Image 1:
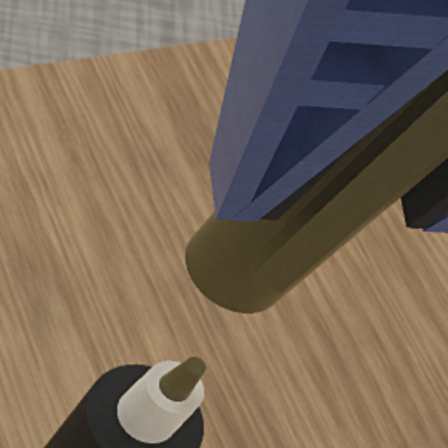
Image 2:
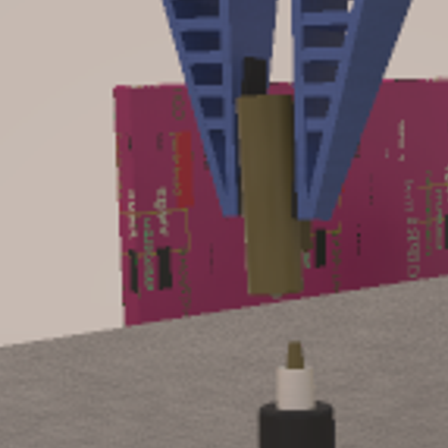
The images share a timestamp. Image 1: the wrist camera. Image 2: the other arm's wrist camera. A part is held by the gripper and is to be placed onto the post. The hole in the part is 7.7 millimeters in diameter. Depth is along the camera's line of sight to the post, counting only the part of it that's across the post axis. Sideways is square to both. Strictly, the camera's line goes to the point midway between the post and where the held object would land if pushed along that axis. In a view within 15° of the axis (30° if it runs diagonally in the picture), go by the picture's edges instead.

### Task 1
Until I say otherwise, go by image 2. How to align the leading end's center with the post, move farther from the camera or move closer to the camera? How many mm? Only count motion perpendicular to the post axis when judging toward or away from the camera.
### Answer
4 mm farther

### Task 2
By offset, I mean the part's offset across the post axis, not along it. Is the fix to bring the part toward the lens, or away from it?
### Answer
Away from the lens, 4 mm.

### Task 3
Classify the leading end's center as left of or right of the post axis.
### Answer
left

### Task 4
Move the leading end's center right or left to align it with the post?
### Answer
right

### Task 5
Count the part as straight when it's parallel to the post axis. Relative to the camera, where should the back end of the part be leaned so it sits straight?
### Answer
Toward the camera

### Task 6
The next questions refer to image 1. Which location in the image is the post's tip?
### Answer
[195, 365]

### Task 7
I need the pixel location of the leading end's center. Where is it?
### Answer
[233, 269]

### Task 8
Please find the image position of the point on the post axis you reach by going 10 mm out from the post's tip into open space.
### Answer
[246, 314]

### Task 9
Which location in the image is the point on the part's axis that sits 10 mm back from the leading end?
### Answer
[300, 203]

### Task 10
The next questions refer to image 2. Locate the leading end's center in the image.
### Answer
[276, 292]

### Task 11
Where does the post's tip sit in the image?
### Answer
[294, 341]

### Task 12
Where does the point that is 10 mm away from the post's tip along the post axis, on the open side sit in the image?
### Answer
[293, 286]

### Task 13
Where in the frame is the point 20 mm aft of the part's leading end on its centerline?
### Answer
[269, 178]

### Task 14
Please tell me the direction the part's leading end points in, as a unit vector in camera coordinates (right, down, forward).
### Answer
[0.05, 0.98, 0.17]

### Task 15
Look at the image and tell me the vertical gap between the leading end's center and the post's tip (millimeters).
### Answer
9

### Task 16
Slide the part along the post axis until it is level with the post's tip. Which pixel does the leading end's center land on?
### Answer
[277, 345]

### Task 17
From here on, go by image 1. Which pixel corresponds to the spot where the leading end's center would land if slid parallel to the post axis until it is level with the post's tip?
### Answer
[187, 321]
